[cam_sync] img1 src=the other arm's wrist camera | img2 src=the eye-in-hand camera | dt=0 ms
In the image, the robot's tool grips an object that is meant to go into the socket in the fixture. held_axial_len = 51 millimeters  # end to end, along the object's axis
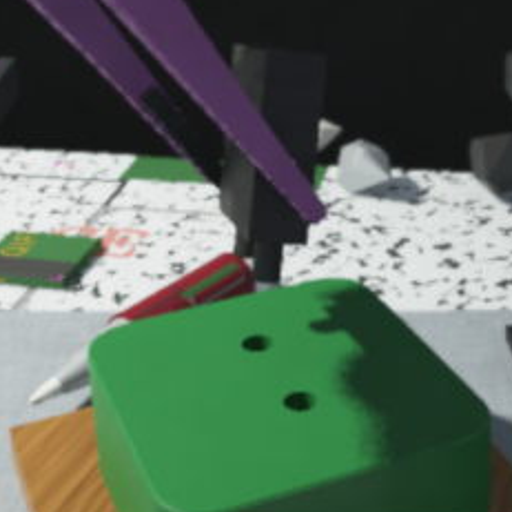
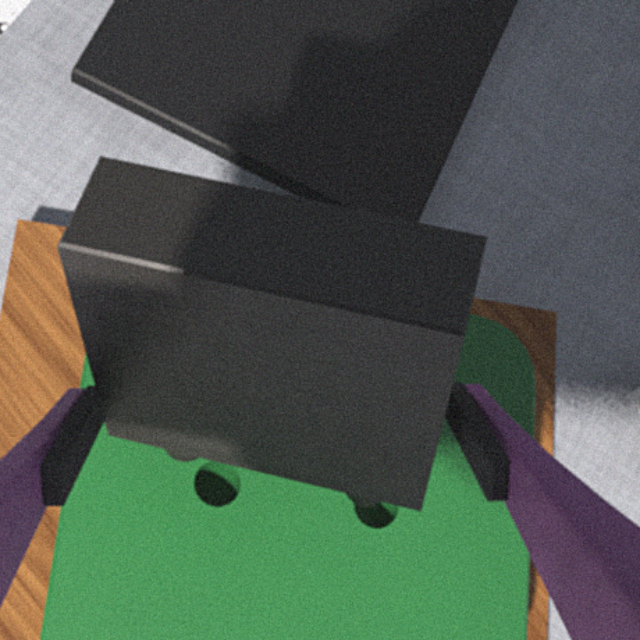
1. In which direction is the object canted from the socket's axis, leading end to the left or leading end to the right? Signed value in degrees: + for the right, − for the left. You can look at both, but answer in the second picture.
11

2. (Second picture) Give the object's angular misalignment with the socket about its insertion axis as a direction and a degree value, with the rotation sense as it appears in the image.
clockwise 11 deg

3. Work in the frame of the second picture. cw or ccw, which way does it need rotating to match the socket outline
ccw

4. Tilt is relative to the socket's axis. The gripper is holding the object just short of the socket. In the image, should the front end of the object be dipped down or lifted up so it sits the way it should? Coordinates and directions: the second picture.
up

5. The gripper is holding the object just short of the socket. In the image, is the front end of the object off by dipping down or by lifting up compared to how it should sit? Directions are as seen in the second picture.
down

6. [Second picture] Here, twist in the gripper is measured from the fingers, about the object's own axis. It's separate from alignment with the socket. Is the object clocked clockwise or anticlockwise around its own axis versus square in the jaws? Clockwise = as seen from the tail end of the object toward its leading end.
clockwise

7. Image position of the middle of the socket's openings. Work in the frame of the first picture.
(277, 371)

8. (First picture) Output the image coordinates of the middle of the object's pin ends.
(255, 268)

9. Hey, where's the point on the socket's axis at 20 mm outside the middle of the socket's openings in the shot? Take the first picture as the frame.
(273, 294)

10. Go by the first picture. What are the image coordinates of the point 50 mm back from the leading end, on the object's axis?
(277, 53)

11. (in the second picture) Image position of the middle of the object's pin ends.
(275, 465)

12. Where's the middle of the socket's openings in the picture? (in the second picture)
(297, 494)

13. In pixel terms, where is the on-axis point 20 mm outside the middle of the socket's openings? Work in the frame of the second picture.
(325, 468)

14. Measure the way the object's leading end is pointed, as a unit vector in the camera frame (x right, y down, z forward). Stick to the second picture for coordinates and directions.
[0.00, 0.51, 0.86]

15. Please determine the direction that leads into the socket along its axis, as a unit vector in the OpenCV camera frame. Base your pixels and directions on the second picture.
[-0.20, 0.27, 0.94]

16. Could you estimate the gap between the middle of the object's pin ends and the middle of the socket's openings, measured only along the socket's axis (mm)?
23.0 mm

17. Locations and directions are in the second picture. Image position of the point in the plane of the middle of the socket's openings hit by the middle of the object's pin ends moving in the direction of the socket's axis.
(249, 495)

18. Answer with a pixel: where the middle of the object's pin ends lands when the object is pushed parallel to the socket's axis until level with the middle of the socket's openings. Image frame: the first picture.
(260, 355)
